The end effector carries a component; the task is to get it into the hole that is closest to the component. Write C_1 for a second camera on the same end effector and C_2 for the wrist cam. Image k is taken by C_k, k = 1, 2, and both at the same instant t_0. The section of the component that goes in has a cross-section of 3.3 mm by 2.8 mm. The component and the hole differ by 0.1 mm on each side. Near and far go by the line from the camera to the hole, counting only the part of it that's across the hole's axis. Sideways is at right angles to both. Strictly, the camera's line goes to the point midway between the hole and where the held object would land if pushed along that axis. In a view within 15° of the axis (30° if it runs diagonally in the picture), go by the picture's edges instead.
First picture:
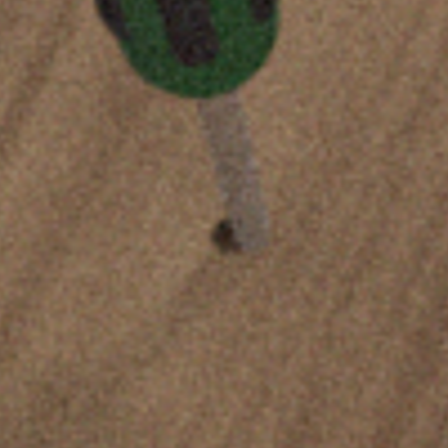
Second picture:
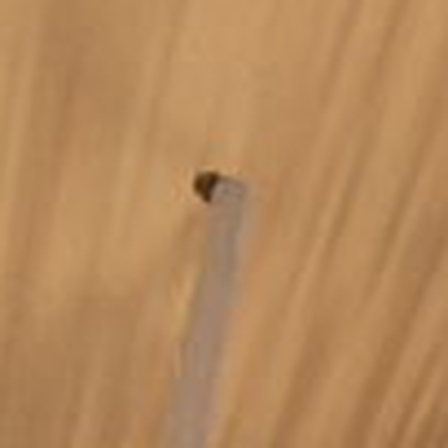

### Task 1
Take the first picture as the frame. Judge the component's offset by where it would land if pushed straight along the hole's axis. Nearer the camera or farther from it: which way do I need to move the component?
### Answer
Farther from it.

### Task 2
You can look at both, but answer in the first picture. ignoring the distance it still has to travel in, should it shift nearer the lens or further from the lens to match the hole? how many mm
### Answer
further from the lens, 0.6 mm

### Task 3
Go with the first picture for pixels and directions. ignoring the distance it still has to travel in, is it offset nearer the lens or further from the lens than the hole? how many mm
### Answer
nearer the lens, 0.6 mm

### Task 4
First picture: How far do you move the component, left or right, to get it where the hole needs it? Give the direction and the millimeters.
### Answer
1.9 mm left

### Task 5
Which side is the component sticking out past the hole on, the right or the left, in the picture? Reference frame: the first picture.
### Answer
right
